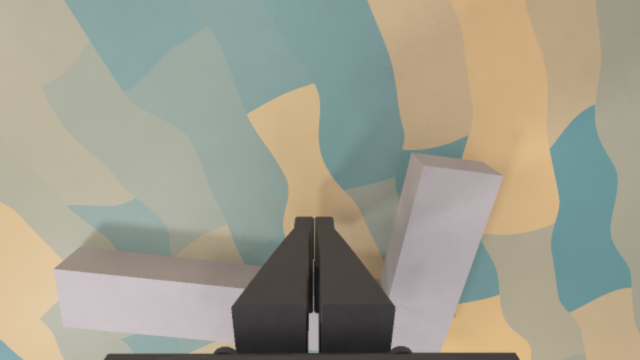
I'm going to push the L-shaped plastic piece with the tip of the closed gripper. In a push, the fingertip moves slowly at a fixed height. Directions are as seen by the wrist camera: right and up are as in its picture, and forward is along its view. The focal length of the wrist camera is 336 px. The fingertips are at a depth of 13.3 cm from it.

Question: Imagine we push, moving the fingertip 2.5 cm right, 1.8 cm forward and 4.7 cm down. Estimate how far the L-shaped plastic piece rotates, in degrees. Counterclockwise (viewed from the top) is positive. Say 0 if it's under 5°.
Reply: -15

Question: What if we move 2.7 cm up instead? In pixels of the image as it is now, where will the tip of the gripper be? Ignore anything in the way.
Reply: (315, 168)

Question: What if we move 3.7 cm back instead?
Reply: (311, 259)
